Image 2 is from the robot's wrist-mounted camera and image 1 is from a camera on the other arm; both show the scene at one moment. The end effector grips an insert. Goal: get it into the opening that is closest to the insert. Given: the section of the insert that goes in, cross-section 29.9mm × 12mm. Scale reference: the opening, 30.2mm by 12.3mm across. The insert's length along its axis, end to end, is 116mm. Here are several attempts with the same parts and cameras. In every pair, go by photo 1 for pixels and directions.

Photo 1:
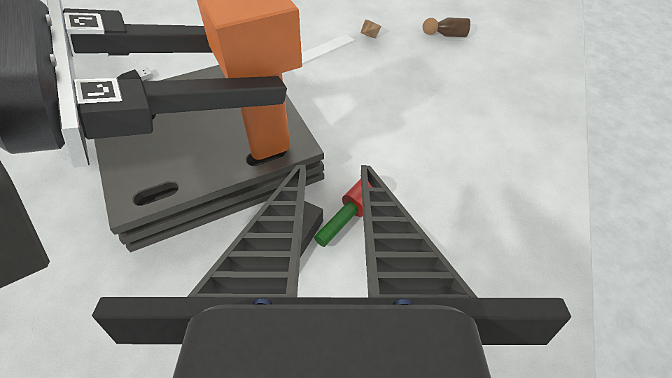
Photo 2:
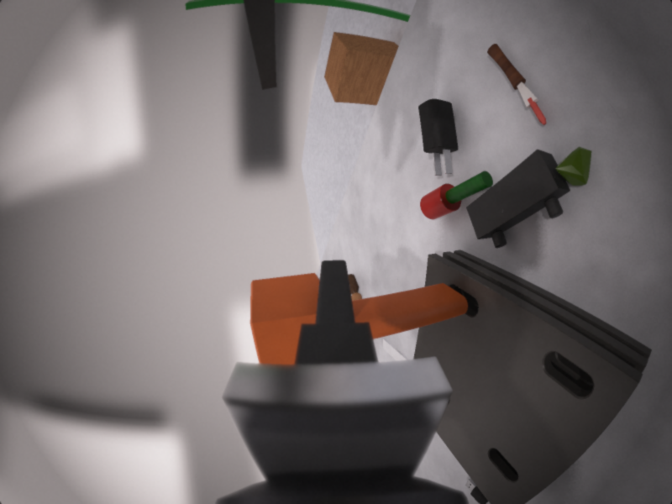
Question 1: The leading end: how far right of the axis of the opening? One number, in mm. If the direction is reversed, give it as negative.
4.3

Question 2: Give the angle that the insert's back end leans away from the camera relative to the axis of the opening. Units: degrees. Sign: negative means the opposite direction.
0

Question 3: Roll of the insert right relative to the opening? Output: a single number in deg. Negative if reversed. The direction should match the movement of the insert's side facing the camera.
0

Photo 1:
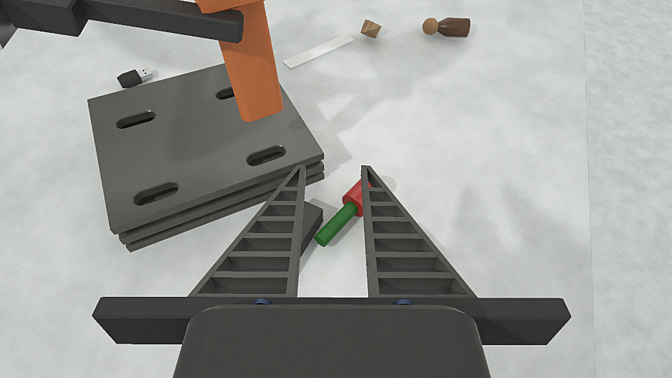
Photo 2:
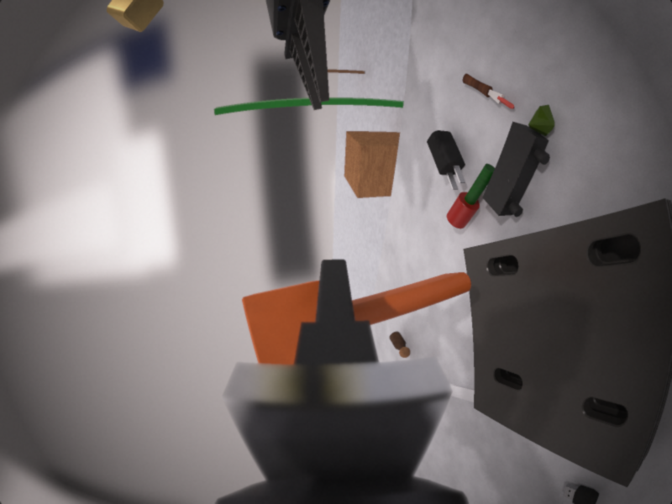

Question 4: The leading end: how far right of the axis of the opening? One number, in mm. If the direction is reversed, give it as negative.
3.2

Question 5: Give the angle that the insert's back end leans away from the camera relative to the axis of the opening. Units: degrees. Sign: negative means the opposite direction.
5

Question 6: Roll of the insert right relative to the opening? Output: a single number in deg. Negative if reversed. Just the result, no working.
0

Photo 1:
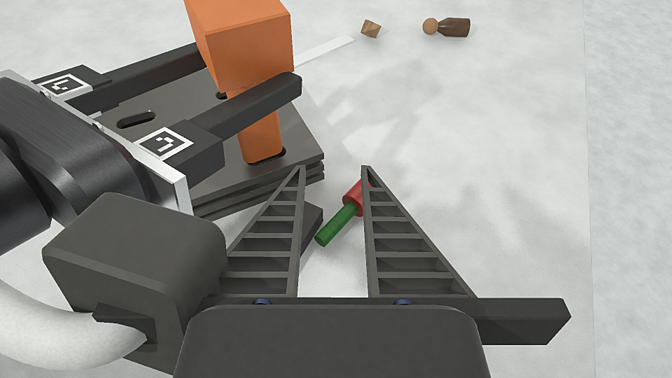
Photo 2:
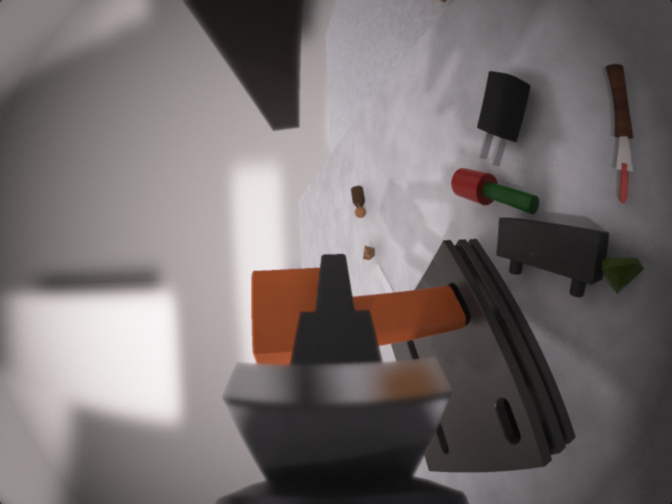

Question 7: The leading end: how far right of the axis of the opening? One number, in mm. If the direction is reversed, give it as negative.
-2.0

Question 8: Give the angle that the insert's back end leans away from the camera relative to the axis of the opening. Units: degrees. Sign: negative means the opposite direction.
-1

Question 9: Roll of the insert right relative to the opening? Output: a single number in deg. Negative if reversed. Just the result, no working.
1

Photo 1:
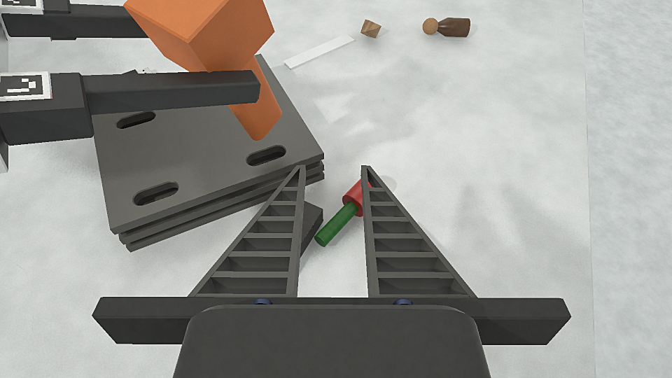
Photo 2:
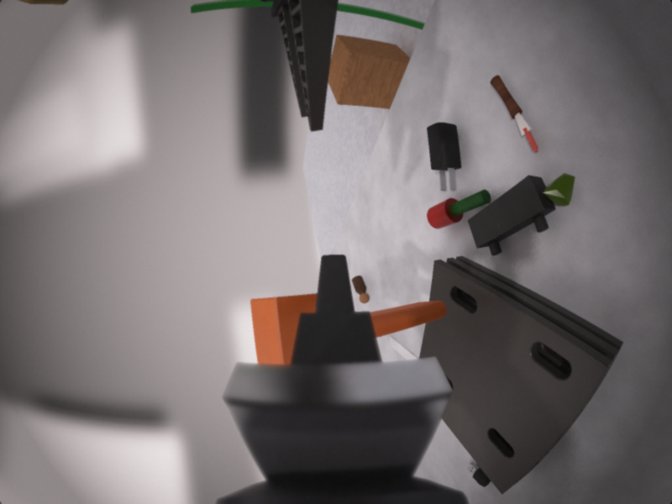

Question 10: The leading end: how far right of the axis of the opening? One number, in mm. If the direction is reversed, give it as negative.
4.2

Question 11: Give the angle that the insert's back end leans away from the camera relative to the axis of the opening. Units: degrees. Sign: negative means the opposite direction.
-13

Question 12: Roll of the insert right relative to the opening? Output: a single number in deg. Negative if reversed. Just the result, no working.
27

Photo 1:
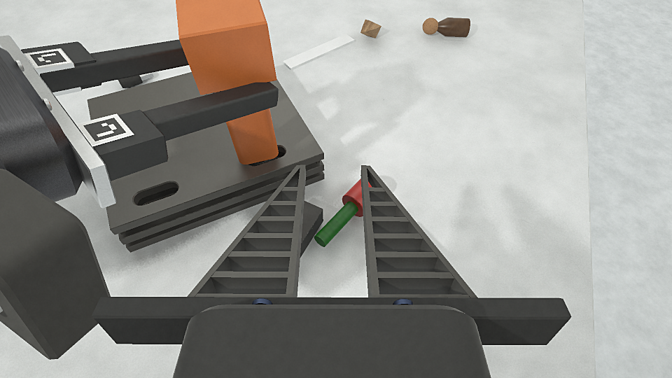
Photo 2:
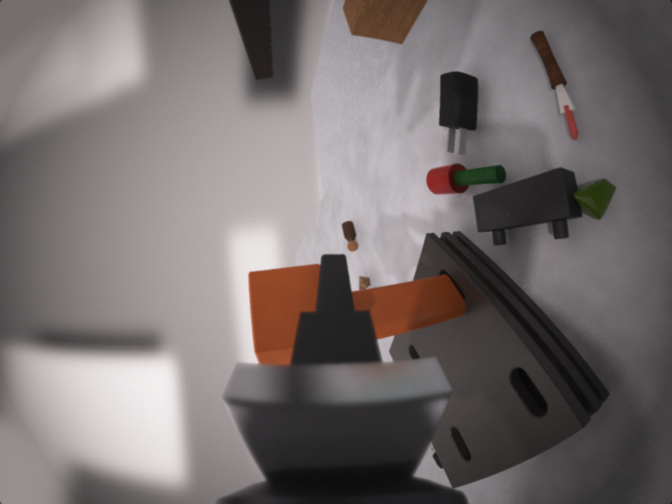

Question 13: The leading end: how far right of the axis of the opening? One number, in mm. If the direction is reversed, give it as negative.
-5.4

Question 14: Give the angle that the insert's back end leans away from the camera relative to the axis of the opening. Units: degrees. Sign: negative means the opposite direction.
0

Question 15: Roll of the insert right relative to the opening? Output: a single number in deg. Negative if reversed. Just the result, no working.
-10

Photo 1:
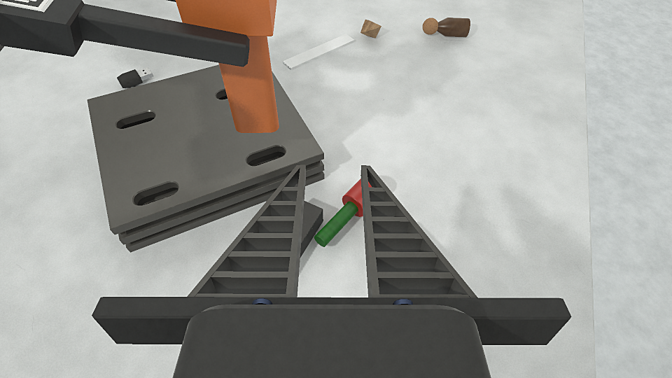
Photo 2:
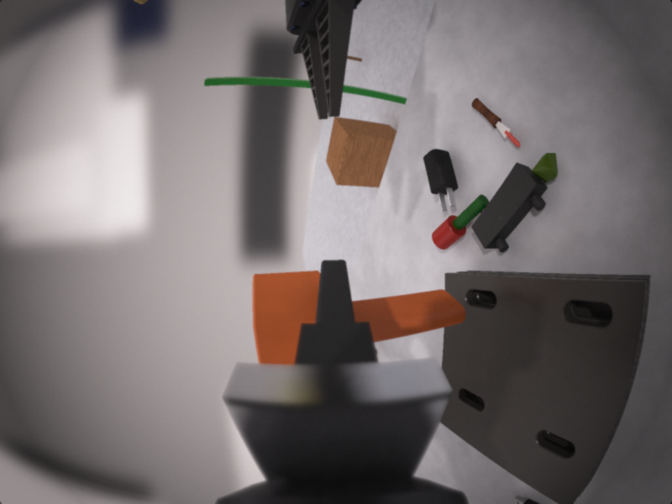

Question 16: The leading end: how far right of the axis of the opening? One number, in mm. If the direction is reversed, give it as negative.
-2.2

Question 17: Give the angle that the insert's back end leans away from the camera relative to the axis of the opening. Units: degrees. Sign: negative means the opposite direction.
1

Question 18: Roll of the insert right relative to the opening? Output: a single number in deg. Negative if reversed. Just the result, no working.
-24
